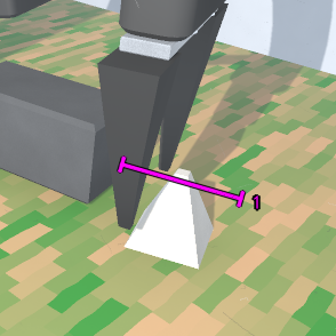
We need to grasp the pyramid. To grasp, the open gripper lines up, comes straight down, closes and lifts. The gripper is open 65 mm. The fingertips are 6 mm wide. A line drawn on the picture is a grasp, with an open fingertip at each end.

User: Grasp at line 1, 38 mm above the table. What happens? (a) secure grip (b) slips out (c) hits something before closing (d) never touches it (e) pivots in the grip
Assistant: a
